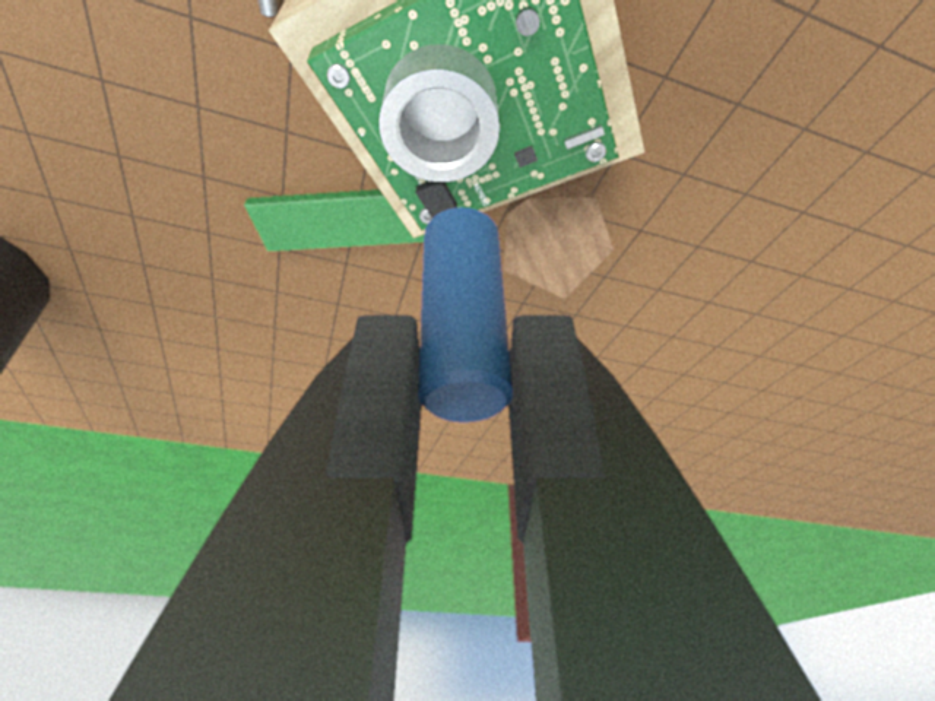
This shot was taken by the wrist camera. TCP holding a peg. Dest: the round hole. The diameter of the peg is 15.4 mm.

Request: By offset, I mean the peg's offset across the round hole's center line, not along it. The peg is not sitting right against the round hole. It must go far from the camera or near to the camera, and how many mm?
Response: Near to the camera, by 6.3 mm.
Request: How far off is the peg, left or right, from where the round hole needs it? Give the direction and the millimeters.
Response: 5.3 mm right
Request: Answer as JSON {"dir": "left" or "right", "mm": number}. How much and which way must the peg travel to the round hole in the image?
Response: {"dir": "left", "mm": 5.3}
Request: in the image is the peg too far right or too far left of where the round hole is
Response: too far right
